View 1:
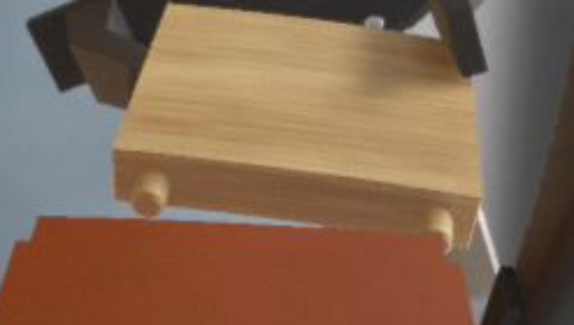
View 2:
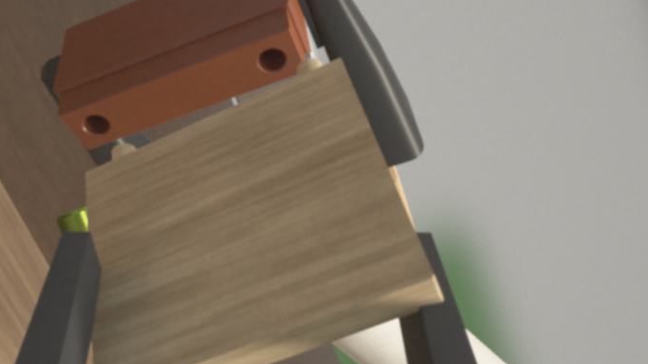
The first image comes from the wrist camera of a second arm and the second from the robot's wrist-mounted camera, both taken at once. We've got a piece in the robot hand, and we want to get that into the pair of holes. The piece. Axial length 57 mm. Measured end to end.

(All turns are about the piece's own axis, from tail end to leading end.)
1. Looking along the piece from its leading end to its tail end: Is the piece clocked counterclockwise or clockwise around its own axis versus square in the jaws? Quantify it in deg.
Clockwise, 23 degrees
